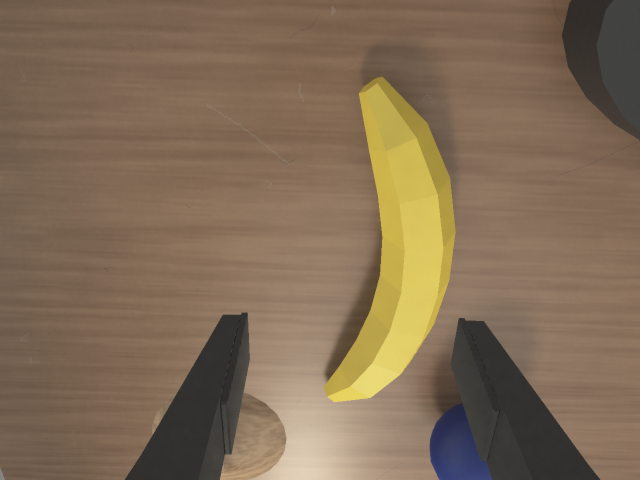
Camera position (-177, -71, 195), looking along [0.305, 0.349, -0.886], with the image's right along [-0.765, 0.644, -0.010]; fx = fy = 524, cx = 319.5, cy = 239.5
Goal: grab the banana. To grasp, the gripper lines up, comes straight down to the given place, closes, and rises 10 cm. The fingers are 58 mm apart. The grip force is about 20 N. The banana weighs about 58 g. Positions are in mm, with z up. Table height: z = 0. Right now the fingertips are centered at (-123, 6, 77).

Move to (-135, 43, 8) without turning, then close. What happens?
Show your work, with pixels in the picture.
Open fingertips: (355, 272) and (494, 275)
Their height above the table: 8 mm
Way in: clear.
The fingers overlap it by 17 mm from their tips.
Width at the pads: 29 mm
Once gripped, the pads press on it head-on.
Weight: about 58 g
Center of mass: (398, 275), 6 mm horizontally from the middle of where it's gripped
The pads can hold that.
Answer: It's held firmly, and lifts cleanly.

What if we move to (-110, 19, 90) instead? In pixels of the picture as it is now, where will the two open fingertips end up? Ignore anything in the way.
(241, 420) and (451, 425)

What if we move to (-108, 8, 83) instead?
(215, 382) and (420, 387)

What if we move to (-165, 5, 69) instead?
(366, 236) and (580, 242)

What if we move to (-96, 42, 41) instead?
(276, 371) and (428, 375)

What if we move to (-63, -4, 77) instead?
(87, 414) and (274, 419)

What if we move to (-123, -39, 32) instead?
(172, 166) and (348, 171)

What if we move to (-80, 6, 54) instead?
(168, 357) and (335, 361)
